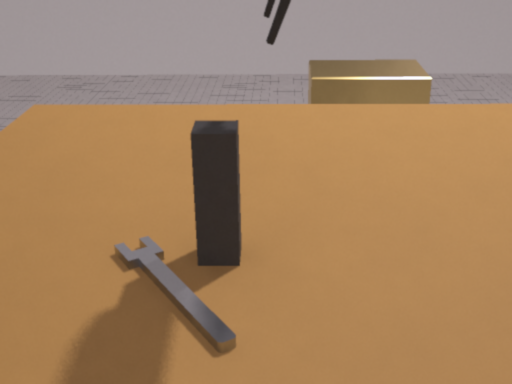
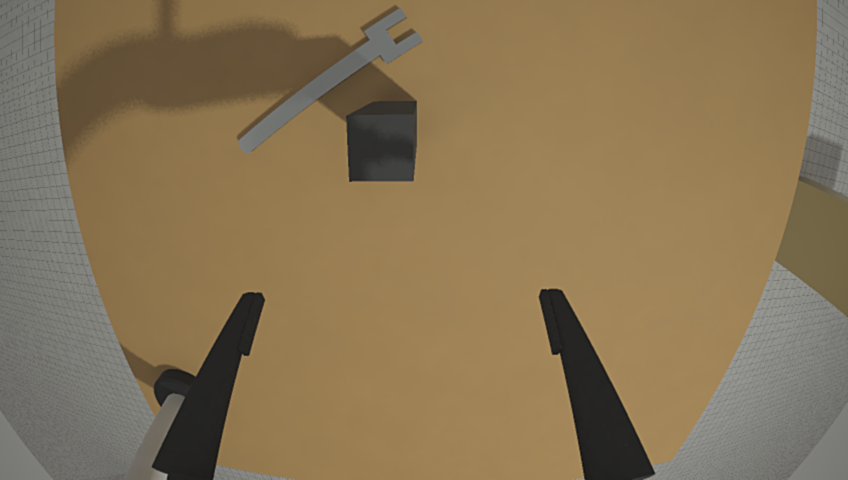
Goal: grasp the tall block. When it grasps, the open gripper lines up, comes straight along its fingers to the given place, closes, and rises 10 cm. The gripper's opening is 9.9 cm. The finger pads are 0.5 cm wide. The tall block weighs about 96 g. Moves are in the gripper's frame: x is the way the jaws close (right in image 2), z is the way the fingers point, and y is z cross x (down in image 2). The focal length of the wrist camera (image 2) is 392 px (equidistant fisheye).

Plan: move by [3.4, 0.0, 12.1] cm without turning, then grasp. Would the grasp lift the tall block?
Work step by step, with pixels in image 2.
Open fingertips: [380, 129] and [547, 129]
Their height above the table: 5.9 cm
Way in: a finger hits the tall block at [371, 180].
Answer: No.

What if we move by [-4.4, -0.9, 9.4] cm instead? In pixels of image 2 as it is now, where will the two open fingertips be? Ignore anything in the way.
[237, 149] and [416, 137]

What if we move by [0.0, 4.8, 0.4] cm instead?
[299, 353] and [515, 351]

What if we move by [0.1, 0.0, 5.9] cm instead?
[300, 196] and [514, 191]

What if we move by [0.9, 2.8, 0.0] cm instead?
[306, 338] and [546, 334]
